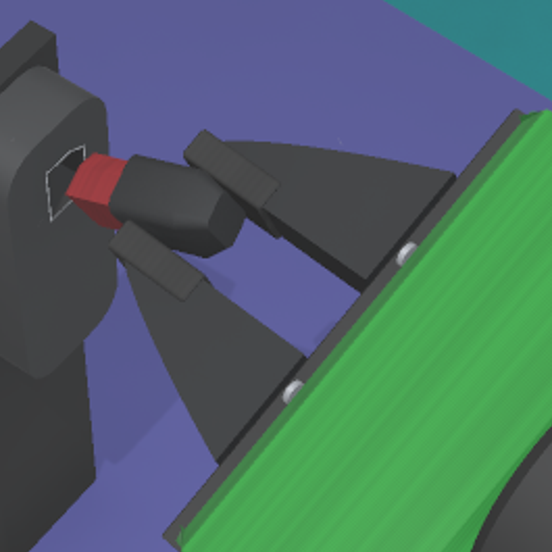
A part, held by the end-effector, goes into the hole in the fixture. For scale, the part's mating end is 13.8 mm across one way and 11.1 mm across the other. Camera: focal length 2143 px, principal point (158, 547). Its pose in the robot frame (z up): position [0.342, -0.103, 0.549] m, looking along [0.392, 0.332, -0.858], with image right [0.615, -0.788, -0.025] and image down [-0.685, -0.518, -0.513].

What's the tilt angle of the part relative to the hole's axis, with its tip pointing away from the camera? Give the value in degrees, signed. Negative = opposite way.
15

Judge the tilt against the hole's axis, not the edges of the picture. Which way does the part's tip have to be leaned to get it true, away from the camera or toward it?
Toward

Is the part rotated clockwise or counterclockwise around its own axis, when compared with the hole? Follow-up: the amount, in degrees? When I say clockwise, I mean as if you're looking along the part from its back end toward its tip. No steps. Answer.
22° counterclockwise

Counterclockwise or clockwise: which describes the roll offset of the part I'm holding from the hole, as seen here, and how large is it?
Counterclockwise, 22°.

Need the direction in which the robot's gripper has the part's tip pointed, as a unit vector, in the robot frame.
[-0.05, 0.94, -0.33]

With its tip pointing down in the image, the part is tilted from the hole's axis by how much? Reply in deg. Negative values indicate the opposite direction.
13

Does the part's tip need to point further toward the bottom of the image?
No

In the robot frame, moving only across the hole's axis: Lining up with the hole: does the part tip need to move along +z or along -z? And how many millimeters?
3.1 mm -z

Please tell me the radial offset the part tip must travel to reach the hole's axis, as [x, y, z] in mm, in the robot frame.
[0.1, 0.0, -3.1]

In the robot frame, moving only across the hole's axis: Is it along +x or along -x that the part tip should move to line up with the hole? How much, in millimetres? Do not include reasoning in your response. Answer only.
0.1 mm +x

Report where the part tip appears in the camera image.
(92, 186)

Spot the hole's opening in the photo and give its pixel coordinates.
(66, 179)

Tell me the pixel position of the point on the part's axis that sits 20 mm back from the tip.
(166, 205)

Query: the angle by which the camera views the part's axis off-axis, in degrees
50

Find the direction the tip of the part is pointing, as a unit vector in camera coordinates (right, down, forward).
[-0.77, -0.28, 0.58]

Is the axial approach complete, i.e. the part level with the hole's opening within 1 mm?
No

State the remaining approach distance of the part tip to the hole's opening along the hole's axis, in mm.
7.4 mm

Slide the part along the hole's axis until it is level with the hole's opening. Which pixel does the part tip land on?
(65, 170)
